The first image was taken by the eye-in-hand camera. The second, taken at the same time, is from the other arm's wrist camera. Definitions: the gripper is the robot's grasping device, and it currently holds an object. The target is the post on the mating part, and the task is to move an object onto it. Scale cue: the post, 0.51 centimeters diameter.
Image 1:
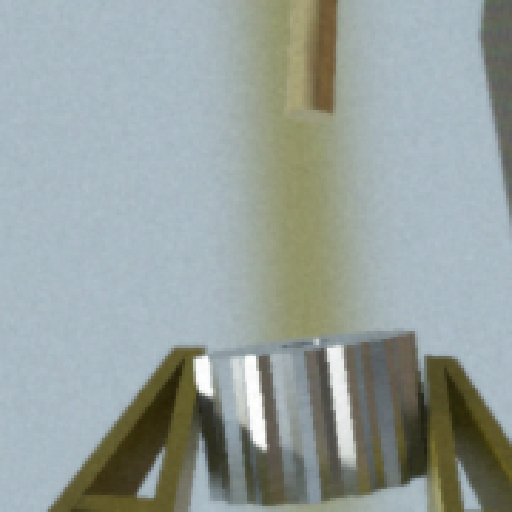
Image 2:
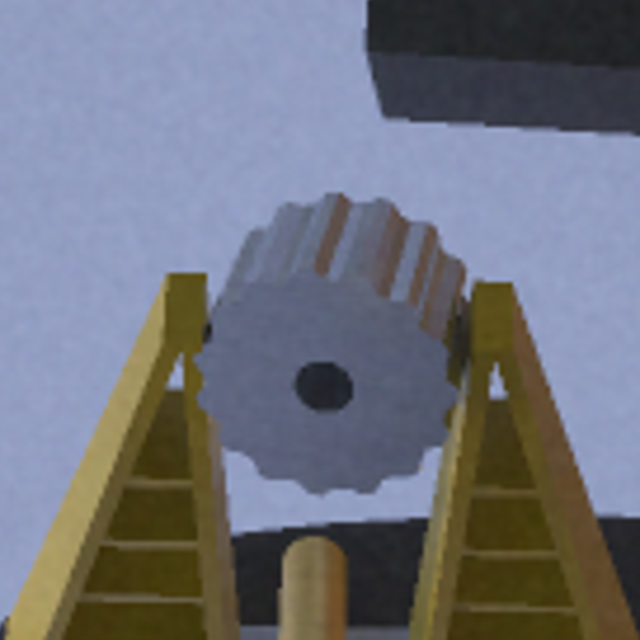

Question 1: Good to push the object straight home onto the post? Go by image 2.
Not yet. Swing the object's tail end 9 degrees left and 8 degrees farther from the camera, pivoting on its leading end. Move the object 4 mm farther from the camera. Then push it straight on.
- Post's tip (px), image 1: (309,116)
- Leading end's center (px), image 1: (304,344)
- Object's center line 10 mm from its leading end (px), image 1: (315,436)
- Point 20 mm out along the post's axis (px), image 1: (301,300)
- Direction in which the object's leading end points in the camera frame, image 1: [-0.12, -0.99, 0.06]
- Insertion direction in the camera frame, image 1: [0.04, -0.98, 0.19]
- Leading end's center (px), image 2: (324,387)
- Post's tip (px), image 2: (314,564)
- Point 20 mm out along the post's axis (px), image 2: (317,449)
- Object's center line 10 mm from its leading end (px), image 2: (342,330)
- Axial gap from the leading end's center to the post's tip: 24 mm
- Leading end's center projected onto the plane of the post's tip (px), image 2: (321,519)
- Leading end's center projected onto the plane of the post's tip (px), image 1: (313,125)
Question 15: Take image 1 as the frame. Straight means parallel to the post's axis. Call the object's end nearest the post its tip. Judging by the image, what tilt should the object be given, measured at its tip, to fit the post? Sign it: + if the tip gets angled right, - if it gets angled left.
9°
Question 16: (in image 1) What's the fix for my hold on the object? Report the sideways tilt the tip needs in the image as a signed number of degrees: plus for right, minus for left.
9°
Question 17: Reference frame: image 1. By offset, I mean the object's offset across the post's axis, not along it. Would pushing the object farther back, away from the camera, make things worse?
Yes
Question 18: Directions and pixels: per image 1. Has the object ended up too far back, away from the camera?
Yes
